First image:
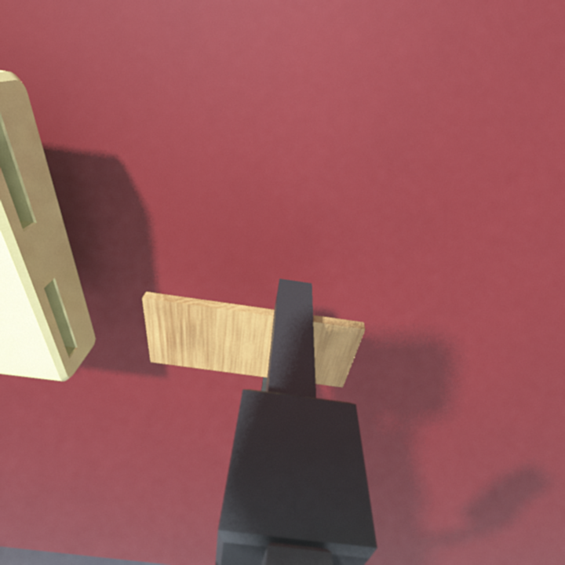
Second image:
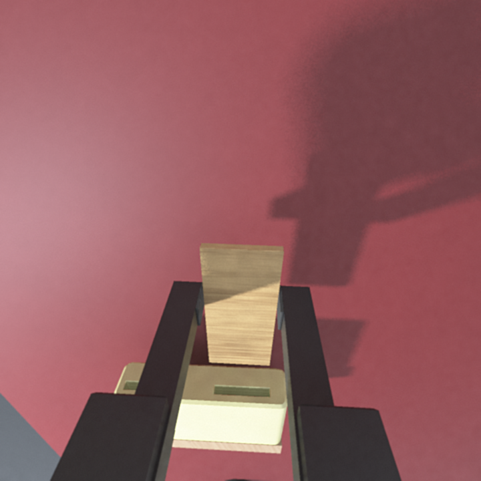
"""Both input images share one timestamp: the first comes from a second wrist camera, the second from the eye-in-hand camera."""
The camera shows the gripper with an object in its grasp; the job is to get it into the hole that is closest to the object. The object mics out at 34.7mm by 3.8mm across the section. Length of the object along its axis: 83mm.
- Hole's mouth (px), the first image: (62, 320)
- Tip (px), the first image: (148, 329)
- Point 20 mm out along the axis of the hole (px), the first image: (113, 327)
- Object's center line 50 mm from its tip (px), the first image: (273, 346)
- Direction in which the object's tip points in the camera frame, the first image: [-0.99, -0.14, -0.04]
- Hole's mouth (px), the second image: (241, 391)
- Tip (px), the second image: (239, 360)
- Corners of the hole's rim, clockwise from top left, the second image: (214, 385), (269, 388), (269, 396), (213, 393)
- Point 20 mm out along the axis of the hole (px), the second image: (241, 374)
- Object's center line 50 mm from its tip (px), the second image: (240, 301)
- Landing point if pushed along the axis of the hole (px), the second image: (239, 390)
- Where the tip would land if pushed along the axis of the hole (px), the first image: (61, 318)
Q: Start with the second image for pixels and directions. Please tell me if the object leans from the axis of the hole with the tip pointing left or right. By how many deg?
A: Left, 1°
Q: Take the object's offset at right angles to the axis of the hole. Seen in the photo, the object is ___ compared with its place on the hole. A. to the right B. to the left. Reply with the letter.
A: B
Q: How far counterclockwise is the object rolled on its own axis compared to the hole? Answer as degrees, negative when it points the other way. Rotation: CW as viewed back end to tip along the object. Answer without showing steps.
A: 0
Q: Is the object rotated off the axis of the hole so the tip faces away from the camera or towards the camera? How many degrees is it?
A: 0°
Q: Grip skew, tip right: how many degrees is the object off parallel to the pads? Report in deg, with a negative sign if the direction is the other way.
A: 0
